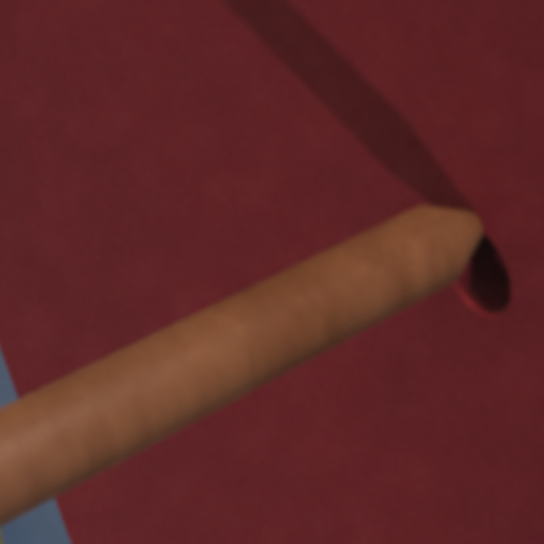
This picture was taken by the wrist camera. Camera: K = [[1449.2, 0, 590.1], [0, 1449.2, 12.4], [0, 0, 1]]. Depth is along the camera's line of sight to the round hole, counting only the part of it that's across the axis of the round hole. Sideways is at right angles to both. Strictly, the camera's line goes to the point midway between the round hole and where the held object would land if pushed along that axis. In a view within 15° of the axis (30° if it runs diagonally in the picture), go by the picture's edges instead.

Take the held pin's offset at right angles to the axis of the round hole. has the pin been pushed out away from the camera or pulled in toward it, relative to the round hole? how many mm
pulled in toward the camera, 1.8 mm

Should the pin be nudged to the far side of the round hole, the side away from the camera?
Yes
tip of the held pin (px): [472, 225]
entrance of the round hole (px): [476, 270]
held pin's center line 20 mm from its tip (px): [118, 406]
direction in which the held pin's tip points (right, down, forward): [0.70, -0.29, 0.66]
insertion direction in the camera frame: [0.70, -0.29, 0.66]

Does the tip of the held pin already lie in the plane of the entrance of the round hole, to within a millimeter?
yes
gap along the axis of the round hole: 0.1 mm
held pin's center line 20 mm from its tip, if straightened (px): [118, 406]
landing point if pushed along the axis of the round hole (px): [474, 224]
